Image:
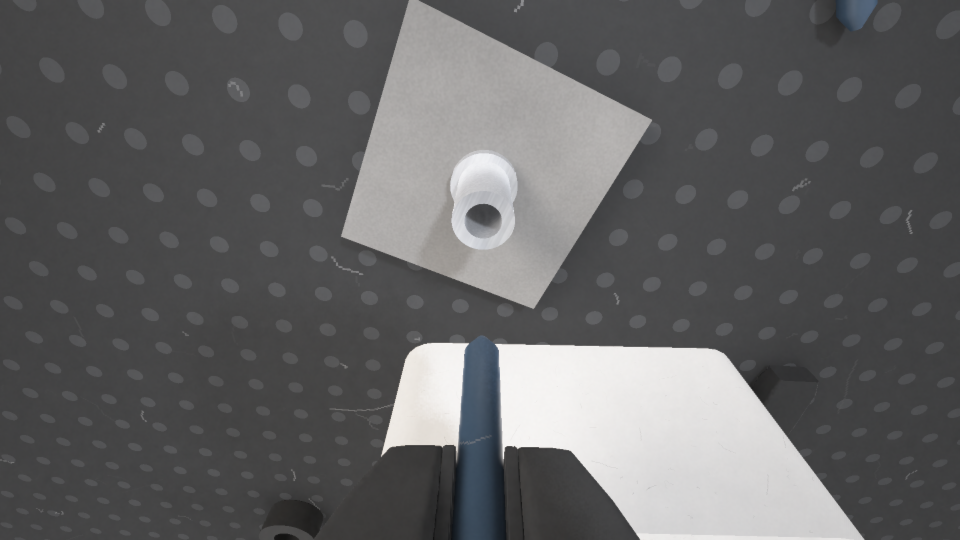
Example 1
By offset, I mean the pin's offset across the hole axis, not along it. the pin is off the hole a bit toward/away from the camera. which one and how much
away, 18.9 mm
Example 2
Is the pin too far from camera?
Yes
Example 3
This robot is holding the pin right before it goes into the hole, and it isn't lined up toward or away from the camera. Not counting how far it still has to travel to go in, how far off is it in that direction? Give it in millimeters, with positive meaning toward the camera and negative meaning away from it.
-18.9 mm
